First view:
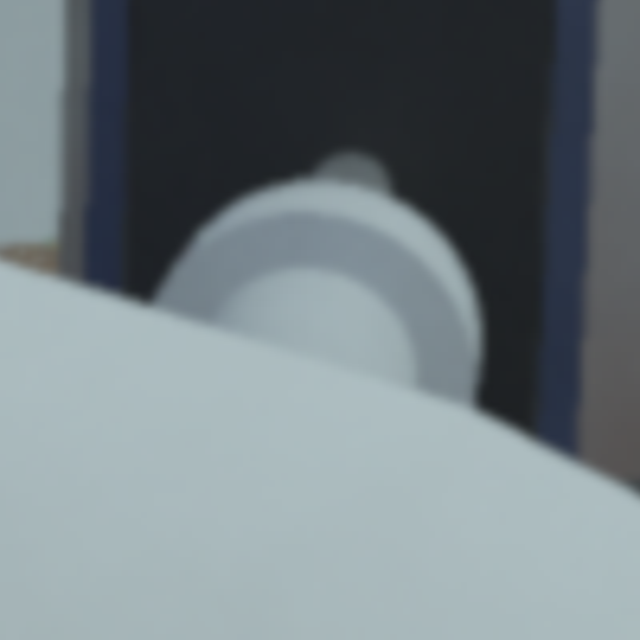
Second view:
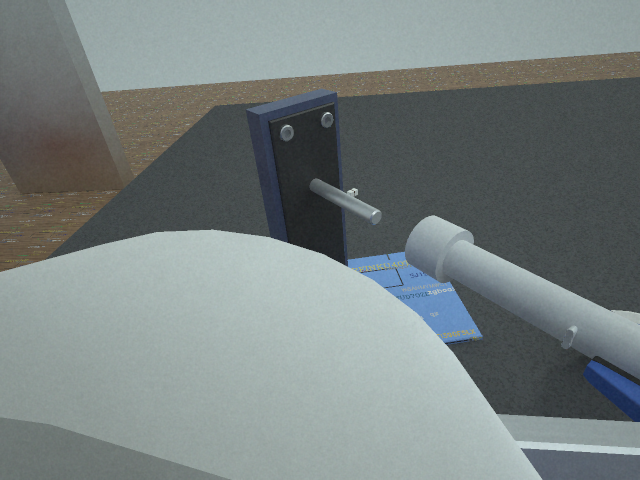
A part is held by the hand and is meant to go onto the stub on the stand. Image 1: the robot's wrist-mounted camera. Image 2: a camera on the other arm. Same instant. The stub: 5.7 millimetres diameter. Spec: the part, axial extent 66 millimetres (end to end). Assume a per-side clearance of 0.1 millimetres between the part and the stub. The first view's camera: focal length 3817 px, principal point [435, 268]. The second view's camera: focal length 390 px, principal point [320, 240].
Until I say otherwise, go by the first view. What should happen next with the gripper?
Move the part 1.6 mm left and 0.6 mm up in the image. Then slide it straight on.
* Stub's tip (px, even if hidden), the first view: [315, 275]
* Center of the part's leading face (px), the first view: [320, 340]
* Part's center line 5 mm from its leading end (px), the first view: [314, 355]
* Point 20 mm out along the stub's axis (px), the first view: [291, 329]
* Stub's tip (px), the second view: [376, 218]
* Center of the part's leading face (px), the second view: [423, 240]
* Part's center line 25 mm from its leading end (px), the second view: [492, 277]
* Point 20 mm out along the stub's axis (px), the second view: [419, 241]
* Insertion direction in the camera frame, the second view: [-0.59, -0.41, 0.70]
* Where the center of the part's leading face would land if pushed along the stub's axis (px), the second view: [380, 217]
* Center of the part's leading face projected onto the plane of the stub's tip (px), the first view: [341, 285]
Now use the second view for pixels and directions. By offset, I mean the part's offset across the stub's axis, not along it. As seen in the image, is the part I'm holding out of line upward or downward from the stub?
upward
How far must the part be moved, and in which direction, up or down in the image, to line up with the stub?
0.7 mm down
